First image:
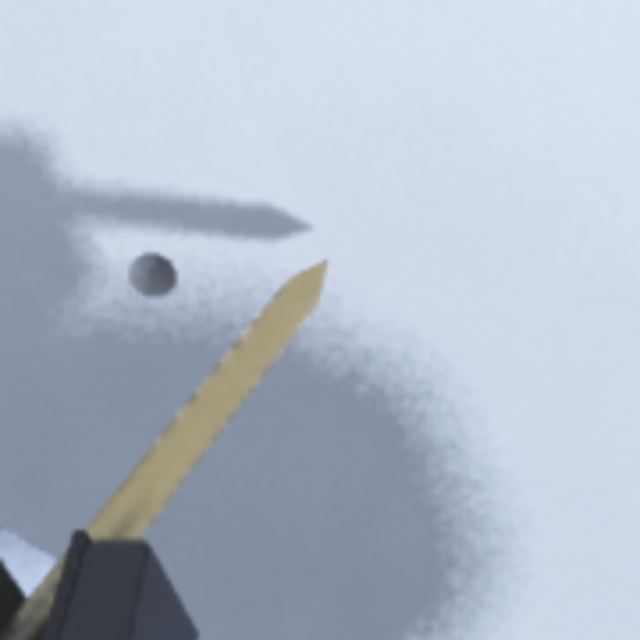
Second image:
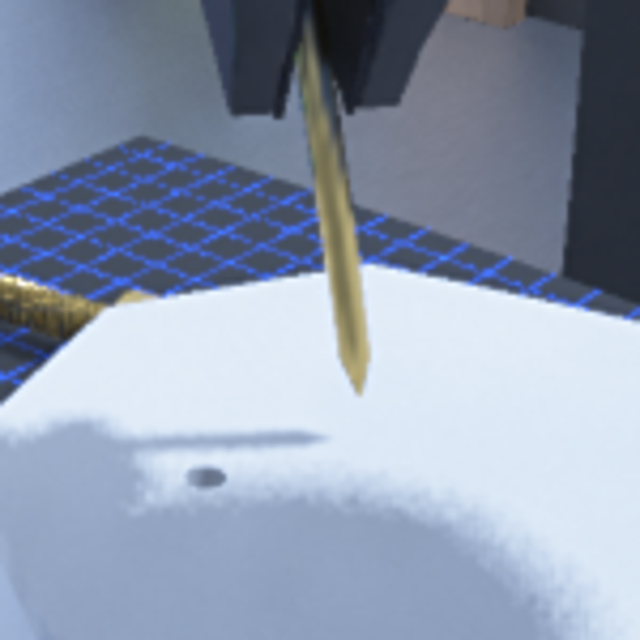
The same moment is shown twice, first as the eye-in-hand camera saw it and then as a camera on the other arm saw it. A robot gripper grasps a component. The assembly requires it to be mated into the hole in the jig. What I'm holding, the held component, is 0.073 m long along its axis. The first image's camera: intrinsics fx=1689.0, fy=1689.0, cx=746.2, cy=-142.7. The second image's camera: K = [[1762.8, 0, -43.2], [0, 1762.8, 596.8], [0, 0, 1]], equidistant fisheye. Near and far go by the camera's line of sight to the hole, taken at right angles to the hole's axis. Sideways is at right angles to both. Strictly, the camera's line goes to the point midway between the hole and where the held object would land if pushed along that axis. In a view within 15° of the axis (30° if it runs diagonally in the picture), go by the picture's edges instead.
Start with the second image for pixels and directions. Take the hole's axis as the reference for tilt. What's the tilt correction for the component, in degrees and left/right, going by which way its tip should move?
9° left

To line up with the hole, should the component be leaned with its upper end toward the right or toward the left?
Its upper end should be leaned toward the right.

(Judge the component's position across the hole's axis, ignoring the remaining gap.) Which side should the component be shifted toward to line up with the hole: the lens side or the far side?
the lens side

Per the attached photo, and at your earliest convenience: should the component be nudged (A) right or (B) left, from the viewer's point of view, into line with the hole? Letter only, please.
B

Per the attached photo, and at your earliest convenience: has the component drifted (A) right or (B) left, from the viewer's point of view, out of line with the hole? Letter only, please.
A

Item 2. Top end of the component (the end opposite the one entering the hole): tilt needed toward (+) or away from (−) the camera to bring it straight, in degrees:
-7°

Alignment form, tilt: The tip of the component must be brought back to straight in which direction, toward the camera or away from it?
The tip must be brought back 7° toward the camera.

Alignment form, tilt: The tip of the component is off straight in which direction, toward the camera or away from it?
The tip is off straight by 7° away from the camera.
